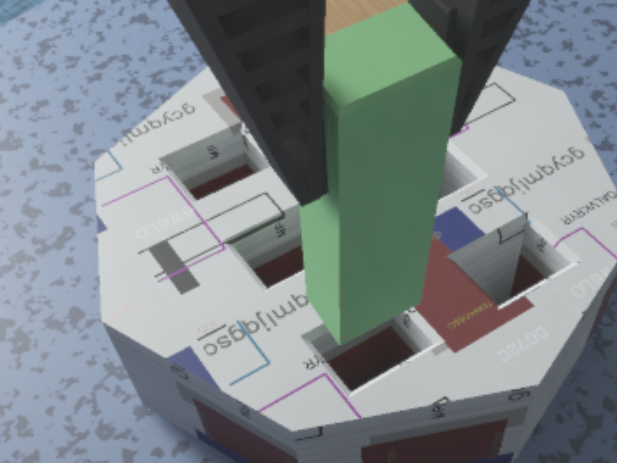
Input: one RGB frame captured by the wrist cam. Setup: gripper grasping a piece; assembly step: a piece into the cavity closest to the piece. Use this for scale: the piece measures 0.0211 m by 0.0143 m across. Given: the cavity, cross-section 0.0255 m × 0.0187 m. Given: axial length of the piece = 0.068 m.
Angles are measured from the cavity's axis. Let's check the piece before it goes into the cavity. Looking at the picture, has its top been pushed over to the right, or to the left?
Right
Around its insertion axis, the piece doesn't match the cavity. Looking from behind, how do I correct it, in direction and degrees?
Counter-clockwise by 2°
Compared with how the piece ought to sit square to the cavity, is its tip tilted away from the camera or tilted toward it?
Away from the camera
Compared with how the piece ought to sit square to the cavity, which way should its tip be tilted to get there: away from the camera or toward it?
Toward it
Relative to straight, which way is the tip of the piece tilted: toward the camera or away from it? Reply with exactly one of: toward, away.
away
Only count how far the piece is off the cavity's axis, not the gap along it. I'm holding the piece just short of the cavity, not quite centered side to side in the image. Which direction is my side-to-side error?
Leftward.
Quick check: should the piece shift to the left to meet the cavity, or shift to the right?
It should shift to the right.
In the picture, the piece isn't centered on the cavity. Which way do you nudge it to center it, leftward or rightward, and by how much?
Rightward, 1.8 mm
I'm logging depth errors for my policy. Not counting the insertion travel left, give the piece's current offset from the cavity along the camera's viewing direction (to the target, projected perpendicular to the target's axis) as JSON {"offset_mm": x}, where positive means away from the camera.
{"offset_mm": -6.6}
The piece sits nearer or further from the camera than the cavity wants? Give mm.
Nearer, 6.6 mm.
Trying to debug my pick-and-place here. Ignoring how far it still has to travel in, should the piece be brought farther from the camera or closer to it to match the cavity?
Farther
